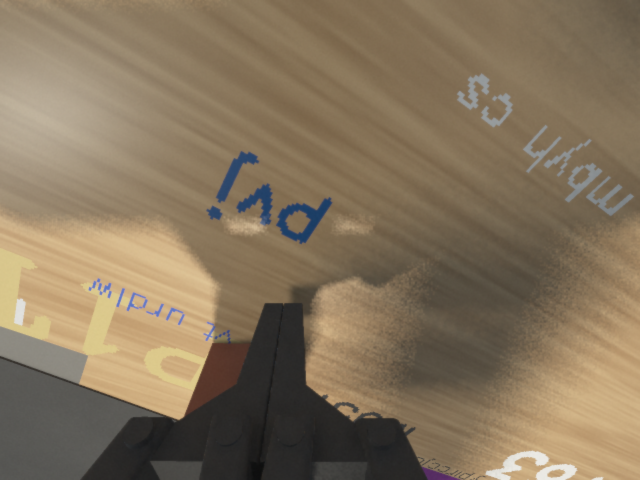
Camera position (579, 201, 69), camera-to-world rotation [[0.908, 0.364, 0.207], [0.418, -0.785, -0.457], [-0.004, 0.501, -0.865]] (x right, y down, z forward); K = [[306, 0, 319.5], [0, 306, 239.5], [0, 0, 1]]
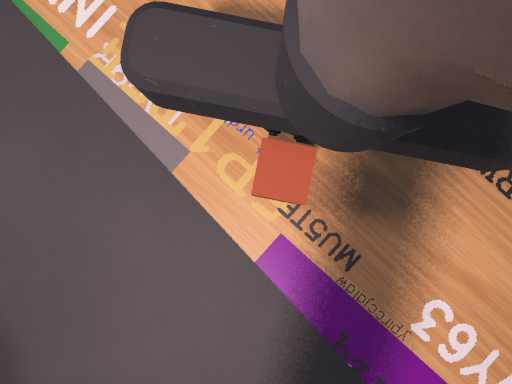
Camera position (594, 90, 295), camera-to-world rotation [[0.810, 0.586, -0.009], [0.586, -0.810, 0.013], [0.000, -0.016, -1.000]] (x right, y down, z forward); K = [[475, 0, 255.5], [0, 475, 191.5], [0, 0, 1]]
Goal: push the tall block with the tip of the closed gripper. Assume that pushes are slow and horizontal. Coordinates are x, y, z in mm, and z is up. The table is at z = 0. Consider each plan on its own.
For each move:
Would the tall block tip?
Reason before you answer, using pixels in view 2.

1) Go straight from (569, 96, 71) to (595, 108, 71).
Center of mass: (279, 175)
Path: (219, 159) to (278, 171)
The push is 71 mm up, and the edge of the base is 13 mm past the center of mass.
Tipping takes table friction over about 0.2, and most tables have more.
Answer: Yes

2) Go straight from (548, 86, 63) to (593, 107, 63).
Center of mass: (279, 175)
Path: (174, 151) to (274, 171)
The push is 63 mm up, and the edge of the base is 13 mm past the center of mass.
Tipping takes table friction over about 0.2, and most tables have more.
Answer: Yes
